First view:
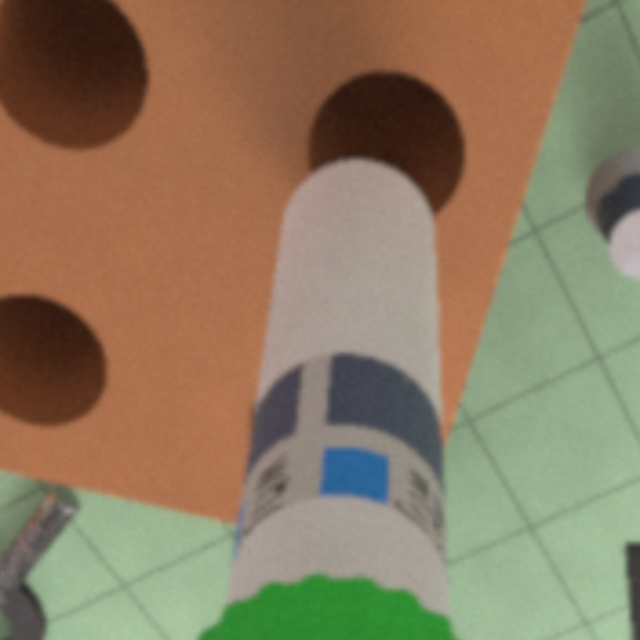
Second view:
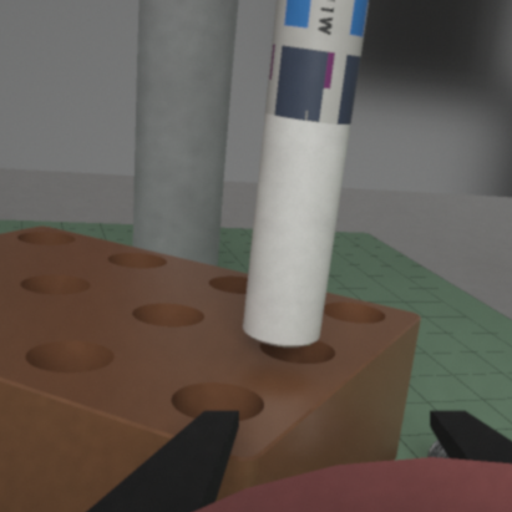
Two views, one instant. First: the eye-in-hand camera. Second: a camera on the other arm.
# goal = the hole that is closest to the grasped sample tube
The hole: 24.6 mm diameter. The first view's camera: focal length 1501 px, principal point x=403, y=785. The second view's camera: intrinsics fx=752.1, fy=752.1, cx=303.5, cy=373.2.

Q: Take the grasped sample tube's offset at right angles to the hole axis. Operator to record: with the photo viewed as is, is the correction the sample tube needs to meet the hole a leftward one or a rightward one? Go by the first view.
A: Rightward
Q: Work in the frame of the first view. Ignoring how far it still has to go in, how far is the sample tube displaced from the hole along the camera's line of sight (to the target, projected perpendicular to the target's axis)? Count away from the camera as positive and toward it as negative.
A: +10.0 mm
